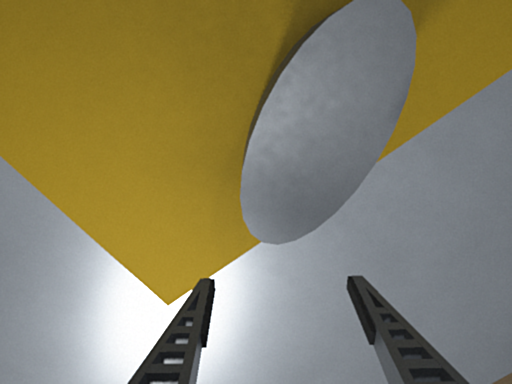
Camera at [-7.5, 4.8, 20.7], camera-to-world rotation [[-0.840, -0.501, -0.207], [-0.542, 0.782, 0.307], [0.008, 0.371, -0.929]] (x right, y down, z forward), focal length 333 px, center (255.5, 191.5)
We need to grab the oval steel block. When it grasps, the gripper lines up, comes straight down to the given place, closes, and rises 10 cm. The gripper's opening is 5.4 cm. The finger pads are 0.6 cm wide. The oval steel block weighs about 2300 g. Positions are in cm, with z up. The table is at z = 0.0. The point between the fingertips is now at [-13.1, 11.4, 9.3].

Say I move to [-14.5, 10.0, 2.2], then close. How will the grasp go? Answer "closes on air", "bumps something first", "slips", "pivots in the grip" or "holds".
bumps something first

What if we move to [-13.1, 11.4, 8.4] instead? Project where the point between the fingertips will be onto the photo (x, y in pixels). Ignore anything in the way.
[279, 270]

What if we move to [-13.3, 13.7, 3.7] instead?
[254, 252]

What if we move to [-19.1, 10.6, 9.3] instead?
[403, 330]

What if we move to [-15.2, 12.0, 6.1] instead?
[302, 270]
